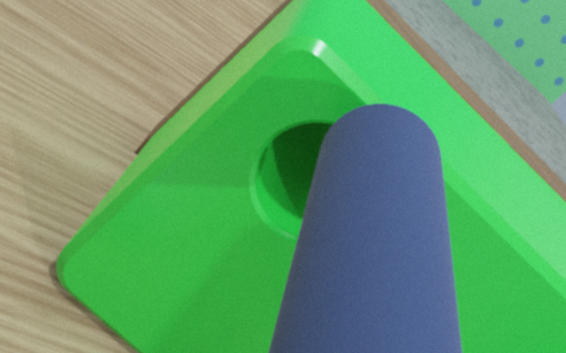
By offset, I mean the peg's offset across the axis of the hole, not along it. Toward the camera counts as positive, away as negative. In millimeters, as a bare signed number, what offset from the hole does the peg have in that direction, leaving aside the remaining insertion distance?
9.5
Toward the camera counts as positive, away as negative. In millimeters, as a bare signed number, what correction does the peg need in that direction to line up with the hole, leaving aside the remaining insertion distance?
-9.5
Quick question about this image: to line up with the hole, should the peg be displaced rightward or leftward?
It should be displaced leftward.
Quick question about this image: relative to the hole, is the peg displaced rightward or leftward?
It's displaced rightward.
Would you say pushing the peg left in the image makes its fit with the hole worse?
No
